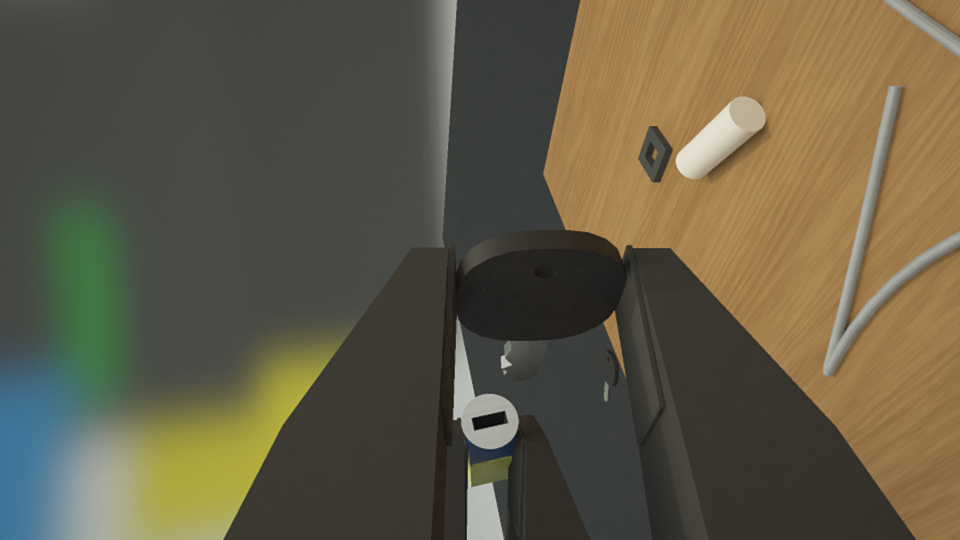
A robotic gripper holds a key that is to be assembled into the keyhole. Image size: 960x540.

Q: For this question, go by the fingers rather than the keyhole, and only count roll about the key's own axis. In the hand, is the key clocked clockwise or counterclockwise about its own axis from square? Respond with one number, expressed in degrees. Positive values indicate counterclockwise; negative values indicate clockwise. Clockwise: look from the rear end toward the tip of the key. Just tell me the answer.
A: 3
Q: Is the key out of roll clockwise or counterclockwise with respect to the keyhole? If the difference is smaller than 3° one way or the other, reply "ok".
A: clockwise
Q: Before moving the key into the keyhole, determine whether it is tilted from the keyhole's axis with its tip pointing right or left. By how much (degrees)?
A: left, 3°
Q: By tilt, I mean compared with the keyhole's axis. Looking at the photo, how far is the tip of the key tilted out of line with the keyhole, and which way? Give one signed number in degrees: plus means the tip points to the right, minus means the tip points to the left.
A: -3°
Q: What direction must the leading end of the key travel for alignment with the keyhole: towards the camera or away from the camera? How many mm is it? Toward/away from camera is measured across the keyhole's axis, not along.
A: towards, 1.7 mm
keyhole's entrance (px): (489, 420)
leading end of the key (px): (517, 375)
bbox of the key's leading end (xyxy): [510, 369, 523, 381]
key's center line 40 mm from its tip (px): (544, 264)
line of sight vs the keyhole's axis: 22°
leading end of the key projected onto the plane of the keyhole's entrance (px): (512, 416)
